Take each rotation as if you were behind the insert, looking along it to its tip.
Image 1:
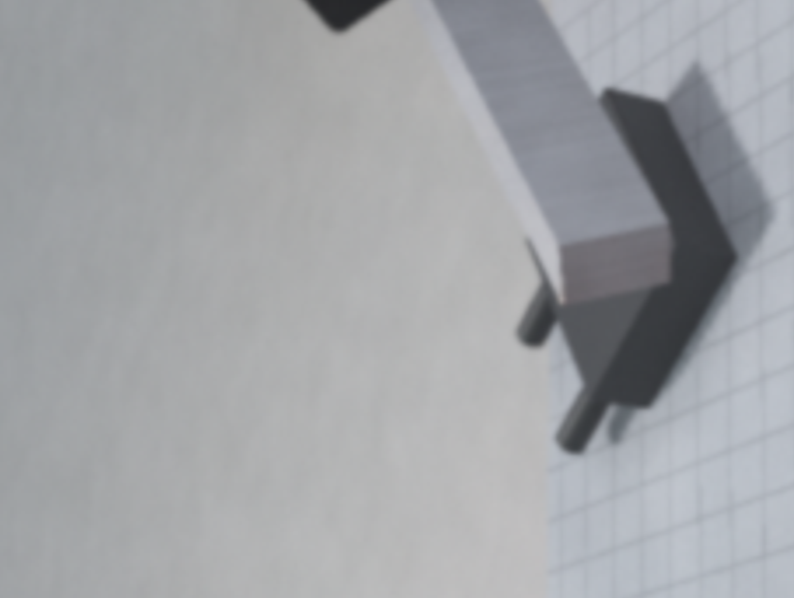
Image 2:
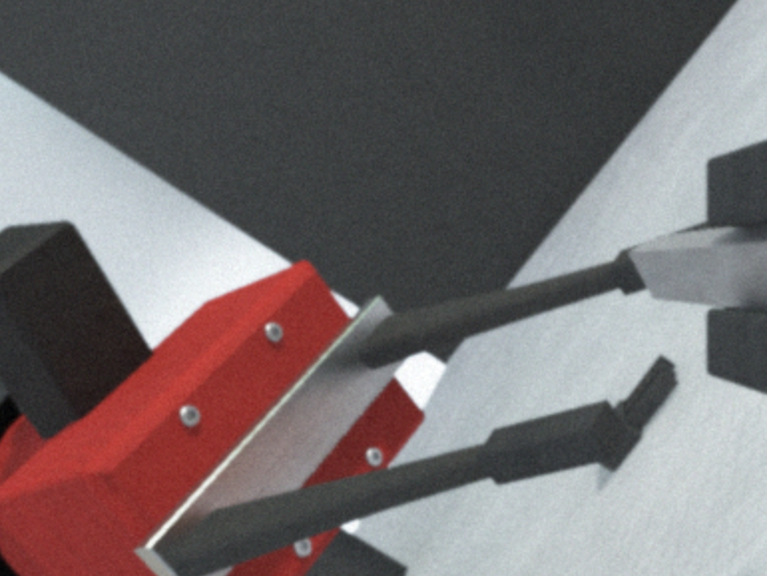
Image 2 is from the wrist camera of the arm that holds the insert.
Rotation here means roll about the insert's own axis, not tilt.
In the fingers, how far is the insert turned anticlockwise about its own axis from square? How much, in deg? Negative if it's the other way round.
29

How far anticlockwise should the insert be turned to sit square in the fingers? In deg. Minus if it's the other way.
-29
